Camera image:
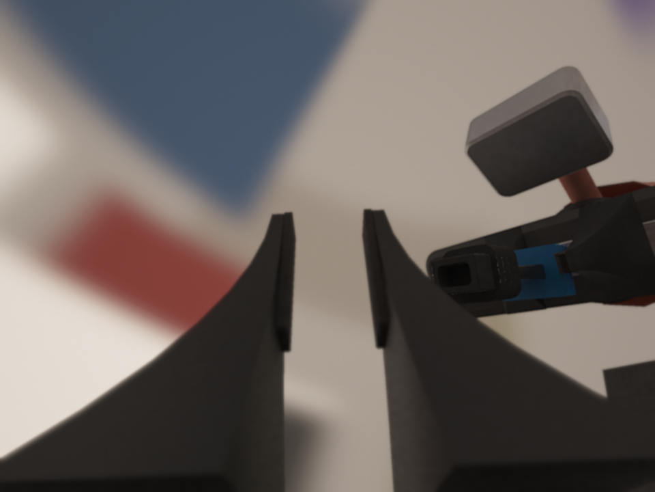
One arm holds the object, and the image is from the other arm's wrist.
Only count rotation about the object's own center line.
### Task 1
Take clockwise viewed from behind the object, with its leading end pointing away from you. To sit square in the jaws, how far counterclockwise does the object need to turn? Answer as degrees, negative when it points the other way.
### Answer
-4.7
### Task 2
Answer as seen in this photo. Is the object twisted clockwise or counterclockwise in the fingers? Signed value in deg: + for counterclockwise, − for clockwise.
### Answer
-4.7
